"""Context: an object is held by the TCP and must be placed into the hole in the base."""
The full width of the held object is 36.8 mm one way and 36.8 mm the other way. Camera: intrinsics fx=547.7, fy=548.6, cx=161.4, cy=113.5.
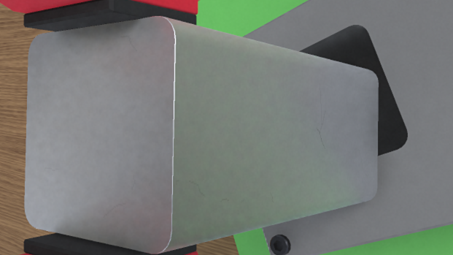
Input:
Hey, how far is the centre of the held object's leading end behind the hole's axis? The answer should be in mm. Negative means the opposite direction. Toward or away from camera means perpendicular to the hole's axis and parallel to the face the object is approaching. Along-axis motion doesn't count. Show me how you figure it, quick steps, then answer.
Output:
Tip at (314, 133), hole at (326, 105)
Gap along the axis ≈ 3.3 mm
Pushed straight in, it lands at (319, 133)
Its miss has a component of 7.5 px away from the viewer
Scale that way ≈ 3.18 px/mm
Offset = 7.5 / 3.18 = 2.4 mm
Answer: 2.4

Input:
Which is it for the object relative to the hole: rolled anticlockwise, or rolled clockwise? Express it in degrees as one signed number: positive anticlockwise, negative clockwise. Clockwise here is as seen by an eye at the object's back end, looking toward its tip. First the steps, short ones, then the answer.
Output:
Across its tip, its midline runs from (313, 196) to (315, 71)
Matched to the hole, that would run from (335, 194) to (294, 76)
So it's rolled about 21° clockwise
Answer: -21

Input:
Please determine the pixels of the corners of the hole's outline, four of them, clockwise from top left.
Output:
(255, 72), (363, 19), (412, 144), (293, 183)

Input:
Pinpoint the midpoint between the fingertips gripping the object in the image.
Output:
(150, 131)

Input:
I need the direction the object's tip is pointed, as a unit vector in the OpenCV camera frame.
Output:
[0.65, 0.03, 0.76]

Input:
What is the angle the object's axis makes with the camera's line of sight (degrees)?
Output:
25

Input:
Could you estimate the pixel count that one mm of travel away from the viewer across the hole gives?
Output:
3.2

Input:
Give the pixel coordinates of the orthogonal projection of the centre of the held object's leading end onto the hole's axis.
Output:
(321, 104)

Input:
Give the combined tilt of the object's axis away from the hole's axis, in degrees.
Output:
2
